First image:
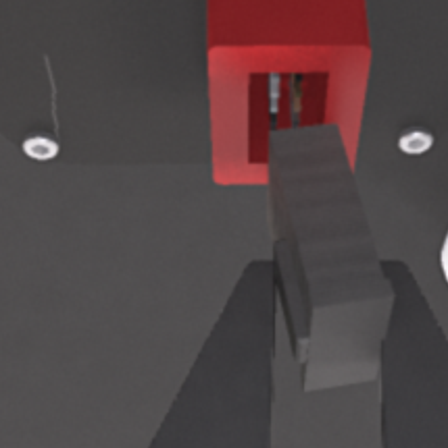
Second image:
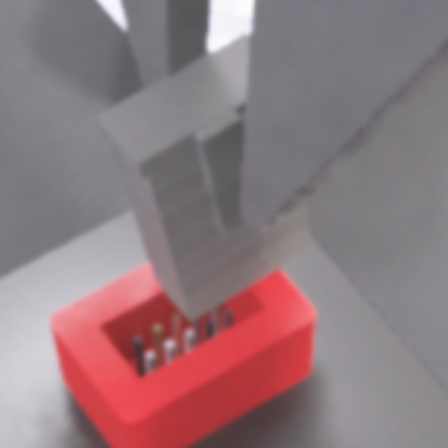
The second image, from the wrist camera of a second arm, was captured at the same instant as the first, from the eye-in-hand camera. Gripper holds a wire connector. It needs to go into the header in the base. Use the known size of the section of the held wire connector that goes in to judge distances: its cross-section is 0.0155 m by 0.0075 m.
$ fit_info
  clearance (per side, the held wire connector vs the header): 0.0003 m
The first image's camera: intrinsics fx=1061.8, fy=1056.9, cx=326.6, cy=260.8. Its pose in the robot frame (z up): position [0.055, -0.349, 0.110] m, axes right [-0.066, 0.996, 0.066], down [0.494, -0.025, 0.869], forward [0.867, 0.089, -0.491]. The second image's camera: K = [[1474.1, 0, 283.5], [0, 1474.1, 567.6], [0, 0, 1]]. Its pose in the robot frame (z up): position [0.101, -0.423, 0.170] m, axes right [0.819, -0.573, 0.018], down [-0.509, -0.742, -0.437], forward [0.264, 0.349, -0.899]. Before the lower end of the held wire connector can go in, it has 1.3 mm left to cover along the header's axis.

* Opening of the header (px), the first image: [286, 120]
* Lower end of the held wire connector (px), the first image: [299, 170]
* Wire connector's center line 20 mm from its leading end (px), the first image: [338, 317]
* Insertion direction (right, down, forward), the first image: [-0.07, -0.87, 0.49]
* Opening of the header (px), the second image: [182, 316]
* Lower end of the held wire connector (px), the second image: [233, 265]
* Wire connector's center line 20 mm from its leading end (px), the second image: [199, 124]
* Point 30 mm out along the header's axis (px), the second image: [167, 115]
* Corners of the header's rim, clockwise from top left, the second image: [97, 326], [224, 256], [267, 307], [139, 380]
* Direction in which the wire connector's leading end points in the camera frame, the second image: [0.13, 0.50, 0.86]
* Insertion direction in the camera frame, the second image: [-0.02, 0.44, 0.90]
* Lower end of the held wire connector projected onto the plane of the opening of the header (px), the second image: [233, 273]
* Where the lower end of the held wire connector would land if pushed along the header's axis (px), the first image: [299, 161]

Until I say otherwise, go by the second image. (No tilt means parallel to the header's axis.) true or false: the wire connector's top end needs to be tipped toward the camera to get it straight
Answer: true

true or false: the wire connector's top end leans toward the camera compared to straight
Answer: false

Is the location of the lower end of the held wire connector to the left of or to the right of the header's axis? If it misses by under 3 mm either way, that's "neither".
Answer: Right

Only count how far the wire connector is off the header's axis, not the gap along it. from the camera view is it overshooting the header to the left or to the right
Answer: to the right

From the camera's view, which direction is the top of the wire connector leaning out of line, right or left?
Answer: Left

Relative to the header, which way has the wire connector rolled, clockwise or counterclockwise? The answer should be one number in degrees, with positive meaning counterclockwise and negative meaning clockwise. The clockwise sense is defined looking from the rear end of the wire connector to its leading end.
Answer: -1

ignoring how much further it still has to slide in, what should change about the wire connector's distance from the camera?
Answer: make it closer

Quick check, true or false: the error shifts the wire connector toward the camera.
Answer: False

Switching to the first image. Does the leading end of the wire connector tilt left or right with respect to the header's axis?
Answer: Left
